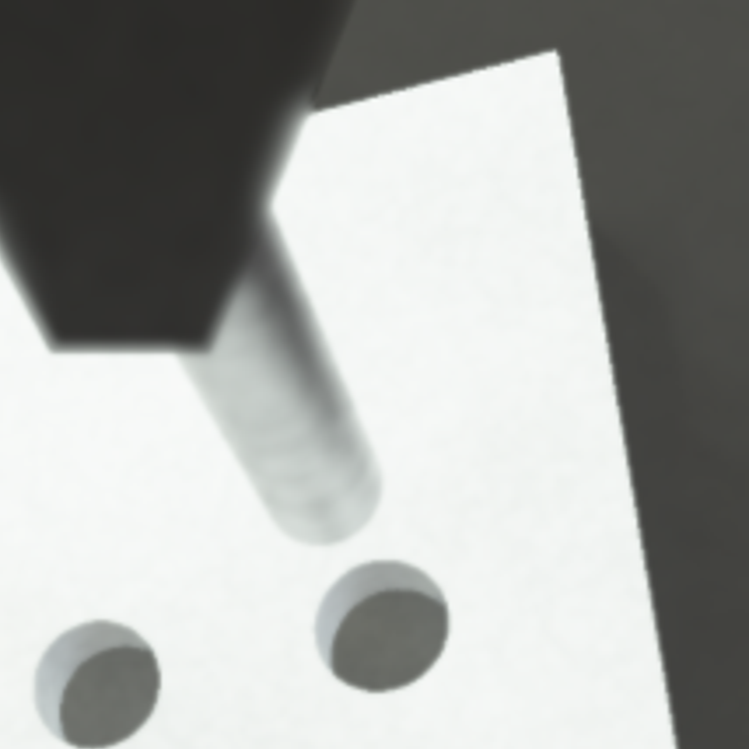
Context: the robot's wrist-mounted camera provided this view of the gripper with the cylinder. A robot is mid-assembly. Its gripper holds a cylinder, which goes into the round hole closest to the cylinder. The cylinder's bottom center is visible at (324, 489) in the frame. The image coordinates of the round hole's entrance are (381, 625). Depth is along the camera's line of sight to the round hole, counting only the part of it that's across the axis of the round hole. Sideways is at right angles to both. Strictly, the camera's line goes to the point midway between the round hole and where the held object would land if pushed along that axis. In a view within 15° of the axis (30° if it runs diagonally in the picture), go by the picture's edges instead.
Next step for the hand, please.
It's lined up and straight, so guide it straight in.

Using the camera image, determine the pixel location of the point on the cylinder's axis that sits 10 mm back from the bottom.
(275, 393)

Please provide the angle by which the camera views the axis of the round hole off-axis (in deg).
19

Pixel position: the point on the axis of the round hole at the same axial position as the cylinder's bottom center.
(318, 505)

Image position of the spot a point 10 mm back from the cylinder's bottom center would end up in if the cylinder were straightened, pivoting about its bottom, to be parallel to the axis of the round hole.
(275, 393)

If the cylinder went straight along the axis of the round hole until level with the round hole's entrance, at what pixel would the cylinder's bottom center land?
(386, 611)
